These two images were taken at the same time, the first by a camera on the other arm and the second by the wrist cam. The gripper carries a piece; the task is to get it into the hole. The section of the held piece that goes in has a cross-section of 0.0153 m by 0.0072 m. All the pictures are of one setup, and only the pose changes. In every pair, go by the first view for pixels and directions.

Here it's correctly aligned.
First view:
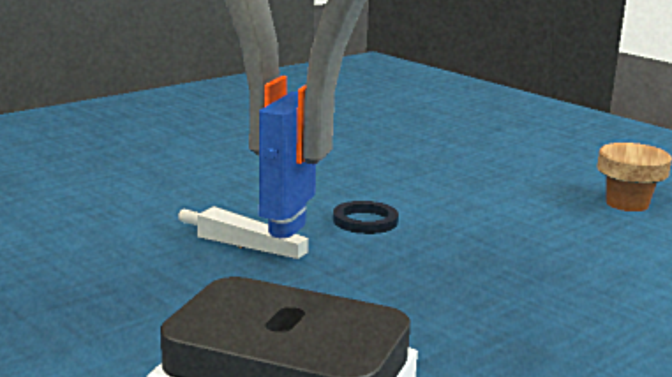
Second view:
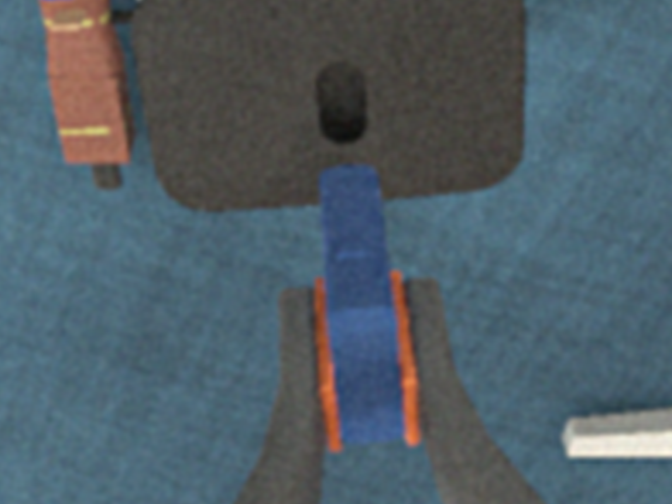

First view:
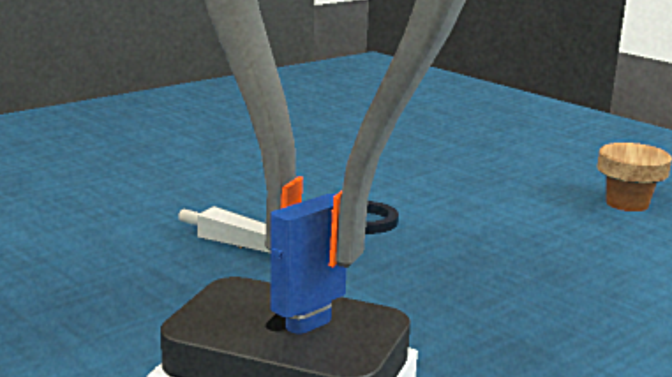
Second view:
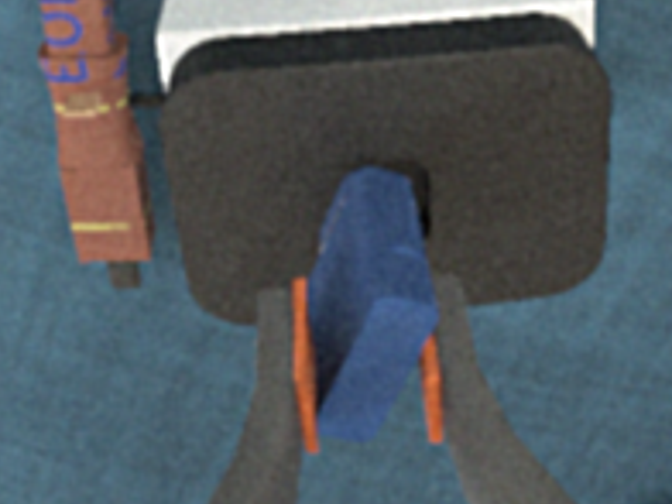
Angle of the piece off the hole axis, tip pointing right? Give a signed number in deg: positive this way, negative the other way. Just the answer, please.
0.6
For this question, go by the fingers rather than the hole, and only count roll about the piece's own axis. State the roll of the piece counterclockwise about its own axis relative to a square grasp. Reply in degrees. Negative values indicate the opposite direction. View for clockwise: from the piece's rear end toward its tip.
-24.7
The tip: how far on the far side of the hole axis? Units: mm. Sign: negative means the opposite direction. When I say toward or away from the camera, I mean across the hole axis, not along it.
-2.8
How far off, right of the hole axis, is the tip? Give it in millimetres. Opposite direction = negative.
6.8
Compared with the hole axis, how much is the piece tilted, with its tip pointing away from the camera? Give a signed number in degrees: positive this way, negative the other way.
0.1
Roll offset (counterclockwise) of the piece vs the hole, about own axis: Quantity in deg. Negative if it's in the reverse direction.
-24.8
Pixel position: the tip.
(308, 323)
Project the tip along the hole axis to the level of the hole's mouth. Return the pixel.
(308, 324)
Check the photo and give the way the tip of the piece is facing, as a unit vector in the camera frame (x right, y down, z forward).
[-0.02, 0.92, 0.39]

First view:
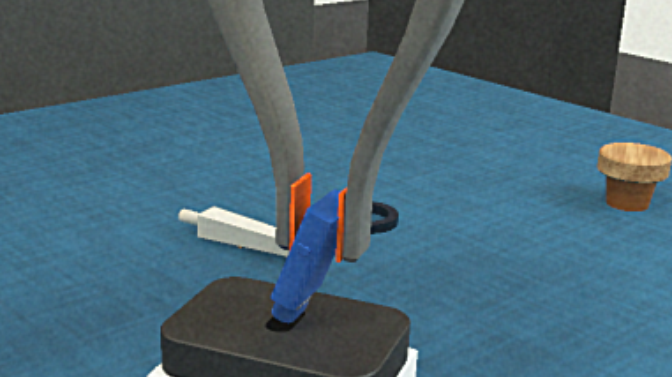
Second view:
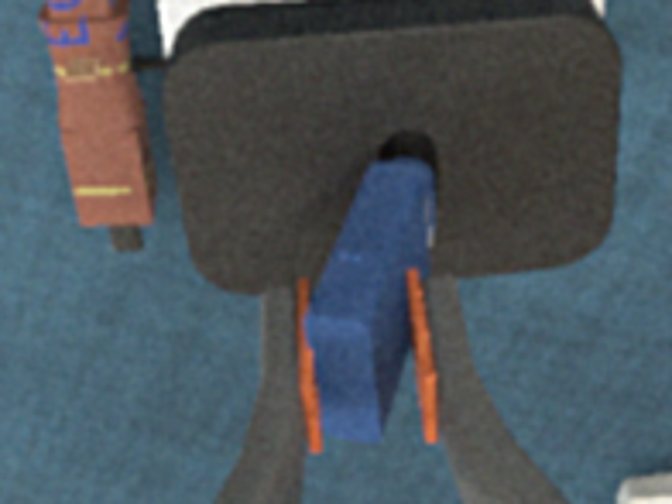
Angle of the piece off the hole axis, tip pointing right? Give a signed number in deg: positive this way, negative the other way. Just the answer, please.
-19.1
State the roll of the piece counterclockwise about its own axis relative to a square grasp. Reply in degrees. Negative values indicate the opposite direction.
0.7
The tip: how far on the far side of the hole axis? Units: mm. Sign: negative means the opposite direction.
2.4
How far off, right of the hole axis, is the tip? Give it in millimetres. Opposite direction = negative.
0.8
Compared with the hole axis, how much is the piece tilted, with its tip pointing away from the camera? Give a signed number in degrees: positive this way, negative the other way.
3.8
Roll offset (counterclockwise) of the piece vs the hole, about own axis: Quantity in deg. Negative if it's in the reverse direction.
0.0
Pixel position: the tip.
(288, 310)
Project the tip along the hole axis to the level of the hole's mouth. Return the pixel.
(288, 315)
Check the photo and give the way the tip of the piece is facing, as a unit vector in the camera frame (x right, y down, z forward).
[-0.36, 0.84, 0.41]

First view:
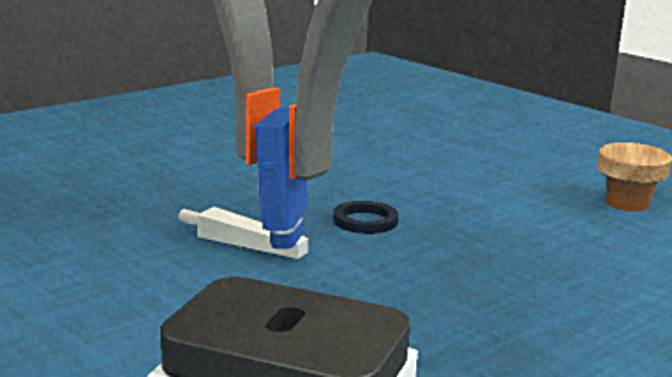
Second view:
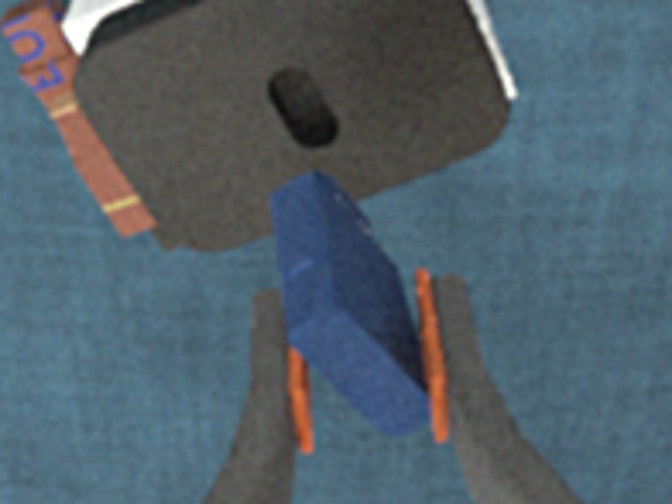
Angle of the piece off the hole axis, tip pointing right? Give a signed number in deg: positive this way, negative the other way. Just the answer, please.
4.1
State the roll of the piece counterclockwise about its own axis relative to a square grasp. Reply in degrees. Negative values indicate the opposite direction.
29.0
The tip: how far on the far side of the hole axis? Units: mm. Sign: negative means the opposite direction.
4.9
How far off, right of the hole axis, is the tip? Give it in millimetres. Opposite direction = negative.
0.0
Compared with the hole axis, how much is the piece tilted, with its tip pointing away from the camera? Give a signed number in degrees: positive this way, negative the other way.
-2.7
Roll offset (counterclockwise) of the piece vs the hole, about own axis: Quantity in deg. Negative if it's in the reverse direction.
8.3
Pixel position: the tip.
(287, 240)
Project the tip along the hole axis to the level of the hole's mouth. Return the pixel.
(285, 311)
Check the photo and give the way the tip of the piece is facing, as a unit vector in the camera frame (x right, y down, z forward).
[0.04, 0.94, 0.35]
